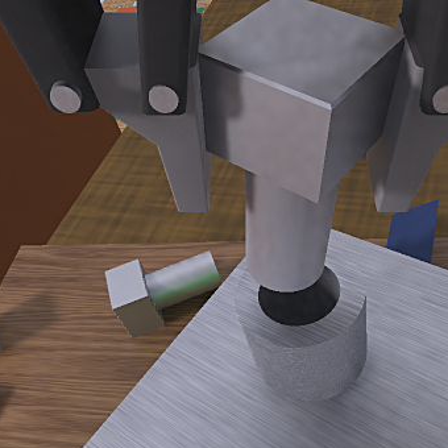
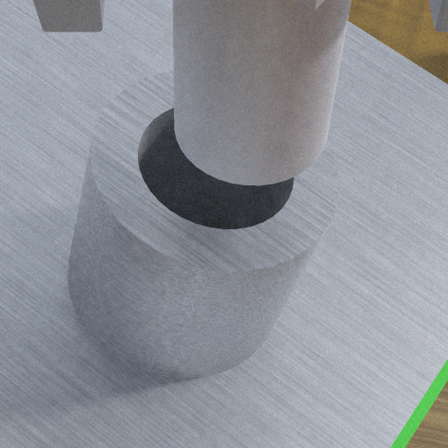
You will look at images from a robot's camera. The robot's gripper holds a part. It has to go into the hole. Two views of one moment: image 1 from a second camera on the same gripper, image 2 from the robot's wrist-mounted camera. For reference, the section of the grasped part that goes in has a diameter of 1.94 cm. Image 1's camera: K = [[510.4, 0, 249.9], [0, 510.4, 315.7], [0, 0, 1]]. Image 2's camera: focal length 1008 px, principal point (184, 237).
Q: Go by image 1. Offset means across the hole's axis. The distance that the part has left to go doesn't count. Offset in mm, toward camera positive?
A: -2.0 mm

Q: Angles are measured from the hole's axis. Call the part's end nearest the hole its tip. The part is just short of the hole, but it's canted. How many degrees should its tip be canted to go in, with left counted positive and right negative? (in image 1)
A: -11°

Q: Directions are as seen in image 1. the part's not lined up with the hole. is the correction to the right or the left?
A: to the right
